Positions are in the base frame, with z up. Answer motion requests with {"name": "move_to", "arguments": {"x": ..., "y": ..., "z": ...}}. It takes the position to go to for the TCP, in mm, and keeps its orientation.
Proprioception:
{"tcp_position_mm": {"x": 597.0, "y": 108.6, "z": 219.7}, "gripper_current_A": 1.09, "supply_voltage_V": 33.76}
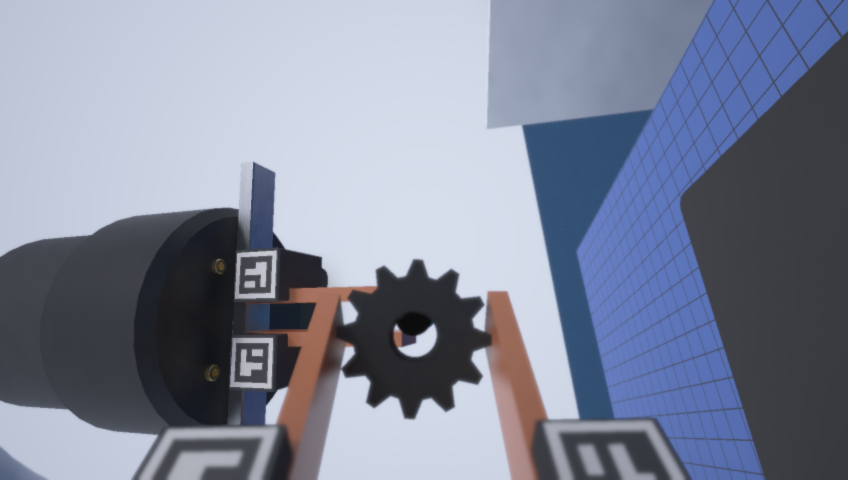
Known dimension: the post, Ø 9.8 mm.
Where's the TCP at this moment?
{"x": 597.0, "y": 108.6, "z": 219.7}
